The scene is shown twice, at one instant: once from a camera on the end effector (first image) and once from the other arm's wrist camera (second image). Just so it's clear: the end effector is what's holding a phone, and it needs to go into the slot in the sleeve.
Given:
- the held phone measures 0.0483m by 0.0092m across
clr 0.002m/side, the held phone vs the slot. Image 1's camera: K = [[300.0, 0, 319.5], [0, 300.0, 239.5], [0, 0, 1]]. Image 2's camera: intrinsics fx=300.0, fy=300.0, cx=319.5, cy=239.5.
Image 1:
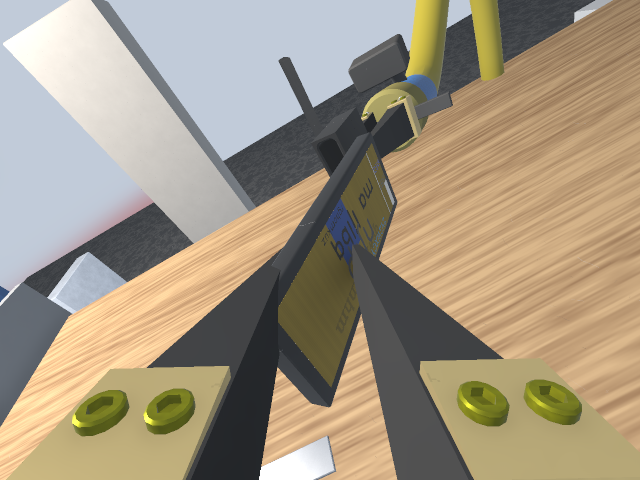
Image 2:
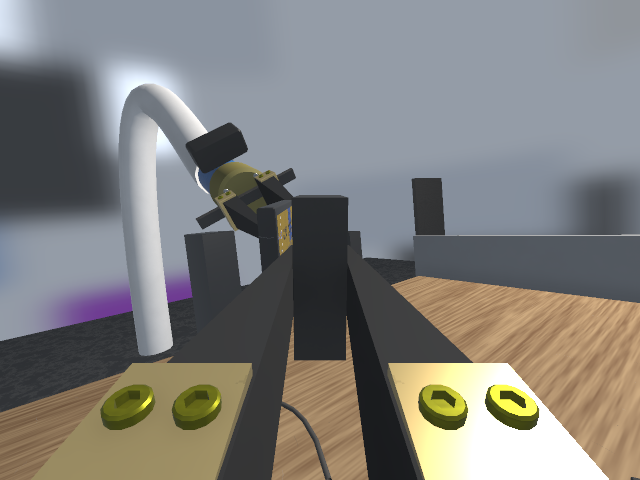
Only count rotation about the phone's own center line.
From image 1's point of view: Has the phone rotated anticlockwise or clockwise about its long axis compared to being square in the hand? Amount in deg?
Anticlockwise, 27°

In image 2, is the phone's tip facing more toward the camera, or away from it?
Toward
